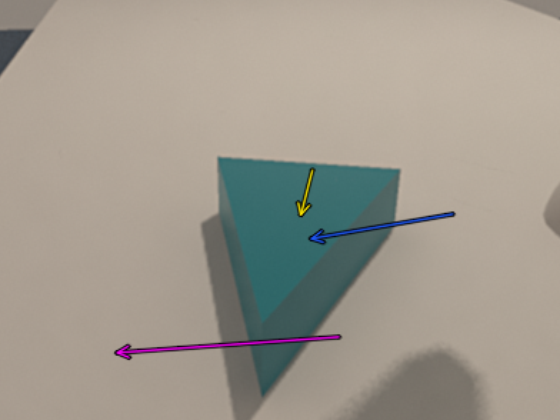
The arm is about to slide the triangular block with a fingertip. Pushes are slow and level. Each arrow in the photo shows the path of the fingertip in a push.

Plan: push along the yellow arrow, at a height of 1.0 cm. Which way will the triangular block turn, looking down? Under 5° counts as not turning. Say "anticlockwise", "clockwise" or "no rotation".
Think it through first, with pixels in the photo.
The push goes from (312, 169) to (300, 214).
In the photo, it goes mostly down.
The center of mass is at (295, 233). Projected to the push's height, it's at (295, 240).
The push's line passes through the center of mass.
Pushing down, through the center of mass, slides it with almost no turn.
Answer: no rotation
